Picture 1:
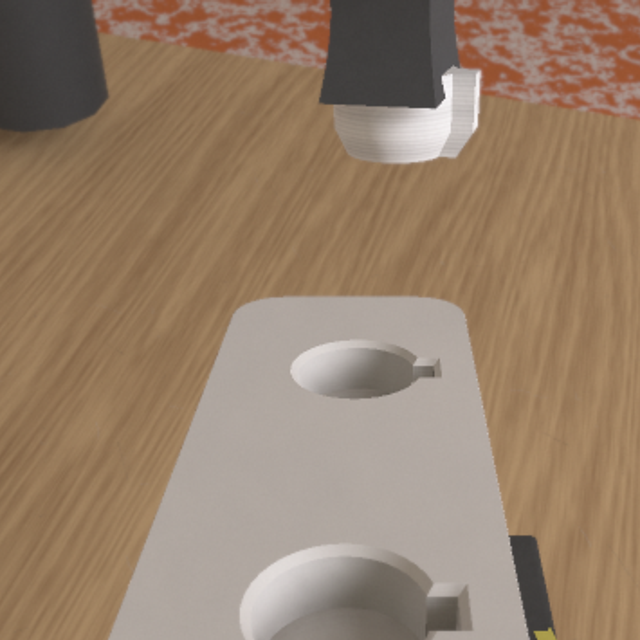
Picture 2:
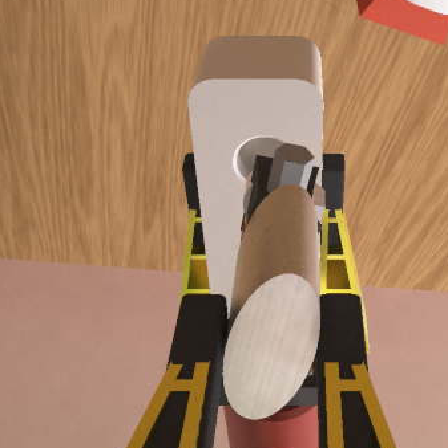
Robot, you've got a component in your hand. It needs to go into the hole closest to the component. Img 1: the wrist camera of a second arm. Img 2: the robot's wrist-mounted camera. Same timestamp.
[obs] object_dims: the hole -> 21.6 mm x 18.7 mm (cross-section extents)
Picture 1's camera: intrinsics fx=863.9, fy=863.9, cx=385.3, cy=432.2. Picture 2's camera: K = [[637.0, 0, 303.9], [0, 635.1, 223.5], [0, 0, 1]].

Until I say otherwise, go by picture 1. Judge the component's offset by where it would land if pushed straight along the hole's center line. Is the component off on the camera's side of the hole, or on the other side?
the other side
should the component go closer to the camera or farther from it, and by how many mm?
closer to the camera, 13 mm
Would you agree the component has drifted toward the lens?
No
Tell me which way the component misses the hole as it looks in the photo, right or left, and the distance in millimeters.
Right, 6 millimeters
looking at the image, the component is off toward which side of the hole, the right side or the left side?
the right side
